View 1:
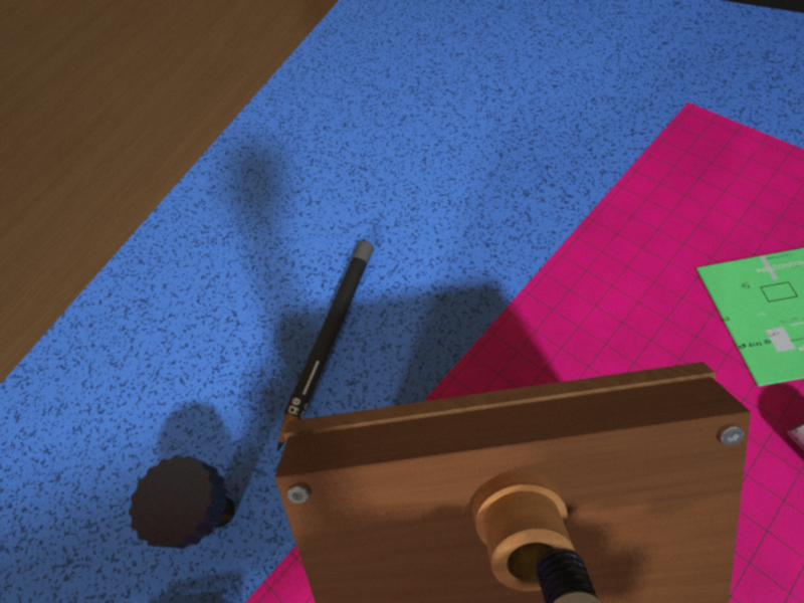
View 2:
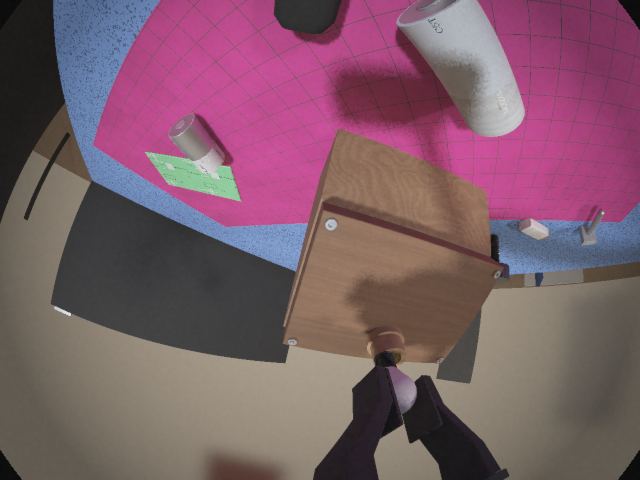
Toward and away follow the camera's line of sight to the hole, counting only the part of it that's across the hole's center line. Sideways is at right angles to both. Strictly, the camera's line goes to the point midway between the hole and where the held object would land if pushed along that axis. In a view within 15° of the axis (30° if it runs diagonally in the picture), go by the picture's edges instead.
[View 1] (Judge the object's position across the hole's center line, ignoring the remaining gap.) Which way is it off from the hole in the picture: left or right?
Right

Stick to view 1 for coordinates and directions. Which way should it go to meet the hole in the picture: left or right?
Left

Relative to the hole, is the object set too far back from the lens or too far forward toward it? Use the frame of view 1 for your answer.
Too far back from the lens, 2.9 mm.

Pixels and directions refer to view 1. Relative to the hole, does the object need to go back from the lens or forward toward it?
Forward toward the lens, 2.9 mm.
